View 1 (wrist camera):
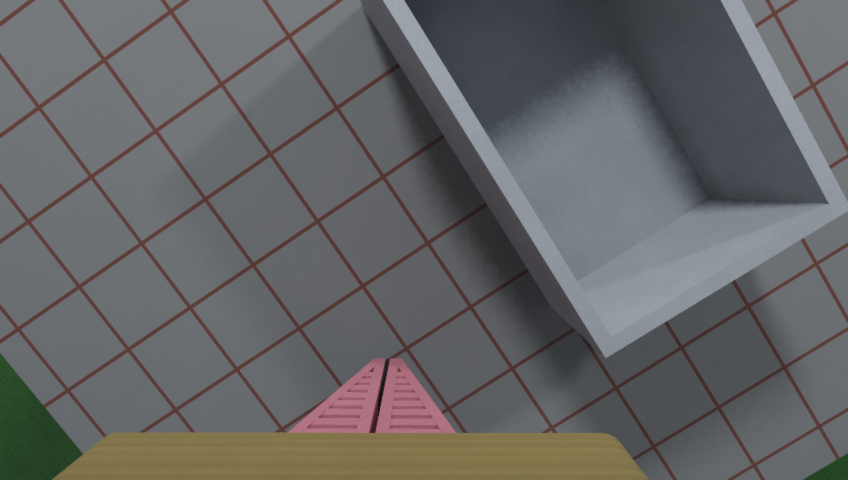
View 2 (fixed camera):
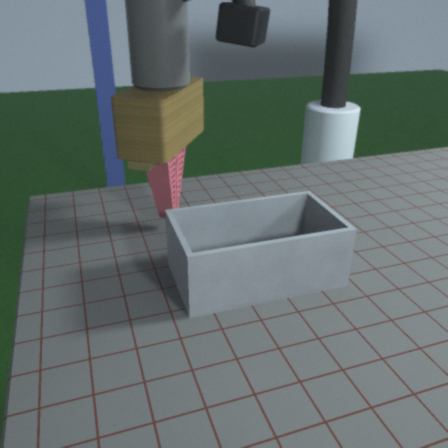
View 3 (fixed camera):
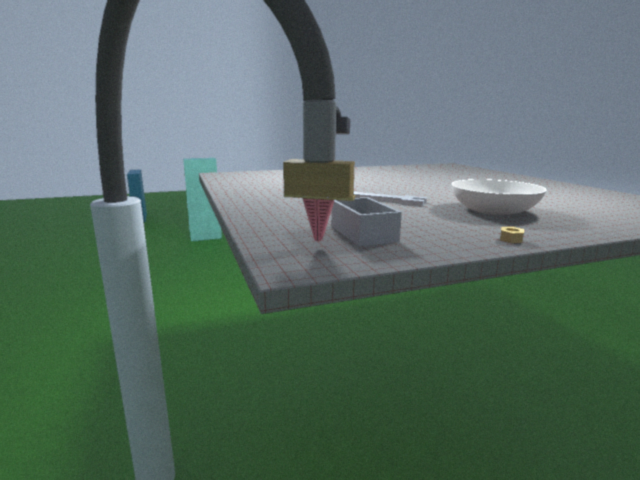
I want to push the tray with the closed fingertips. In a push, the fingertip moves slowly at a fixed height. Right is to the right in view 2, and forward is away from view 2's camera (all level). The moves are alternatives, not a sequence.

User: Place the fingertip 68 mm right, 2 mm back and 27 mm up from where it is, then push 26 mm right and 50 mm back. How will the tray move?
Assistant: It slides, and turns clockwise by about 20° (seen from above).

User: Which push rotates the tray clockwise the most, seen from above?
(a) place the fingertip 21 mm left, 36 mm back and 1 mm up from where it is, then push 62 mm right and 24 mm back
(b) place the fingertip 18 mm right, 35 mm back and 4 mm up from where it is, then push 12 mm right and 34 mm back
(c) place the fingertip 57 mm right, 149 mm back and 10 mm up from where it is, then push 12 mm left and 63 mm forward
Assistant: (c)

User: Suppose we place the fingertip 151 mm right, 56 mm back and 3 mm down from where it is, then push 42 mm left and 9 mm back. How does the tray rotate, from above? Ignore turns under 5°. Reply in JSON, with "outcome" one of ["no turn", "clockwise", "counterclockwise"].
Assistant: {"outcome": "no turn"}

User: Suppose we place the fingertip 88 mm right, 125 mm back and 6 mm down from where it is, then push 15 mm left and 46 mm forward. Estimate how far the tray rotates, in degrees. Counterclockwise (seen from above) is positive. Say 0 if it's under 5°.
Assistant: 0

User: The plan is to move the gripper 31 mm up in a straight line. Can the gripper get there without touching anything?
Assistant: Yes
